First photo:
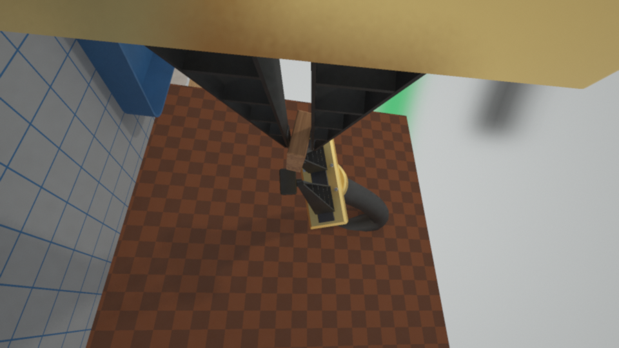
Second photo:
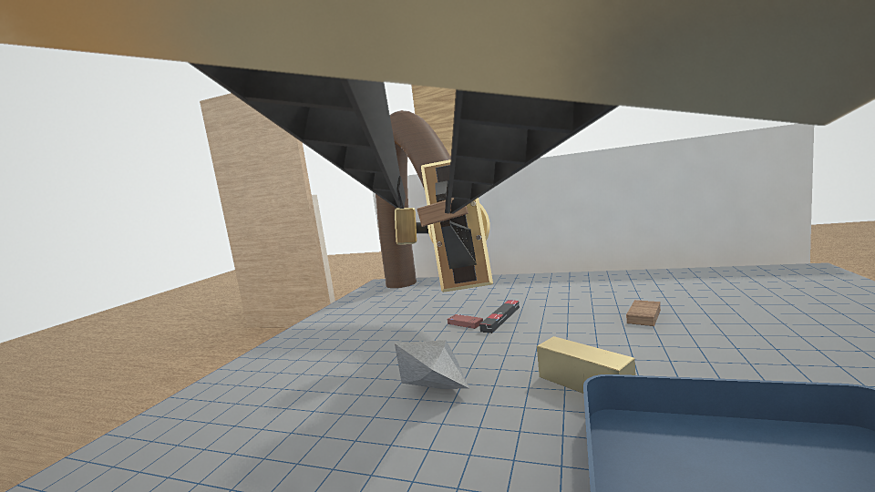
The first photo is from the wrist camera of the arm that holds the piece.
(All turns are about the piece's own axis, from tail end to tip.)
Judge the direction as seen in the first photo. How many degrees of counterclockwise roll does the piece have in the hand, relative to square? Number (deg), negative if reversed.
-6

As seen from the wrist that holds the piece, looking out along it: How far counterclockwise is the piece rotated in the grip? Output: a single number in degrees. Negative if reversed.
-6

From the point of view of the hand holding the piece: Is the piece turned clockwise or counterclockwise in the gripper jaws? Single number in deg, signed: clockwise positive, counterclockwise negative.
6
